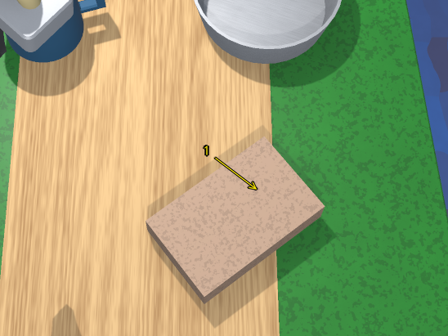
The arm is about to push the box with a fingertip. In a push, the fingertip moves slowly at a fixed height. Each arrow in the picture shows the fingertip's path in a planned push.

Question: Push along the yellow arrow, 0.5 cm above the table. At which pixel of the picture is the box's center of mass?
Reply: [234, 218]

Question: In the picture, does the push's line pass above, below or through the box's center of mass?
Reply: Above it

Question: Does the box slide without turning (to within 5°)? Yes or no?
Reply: No
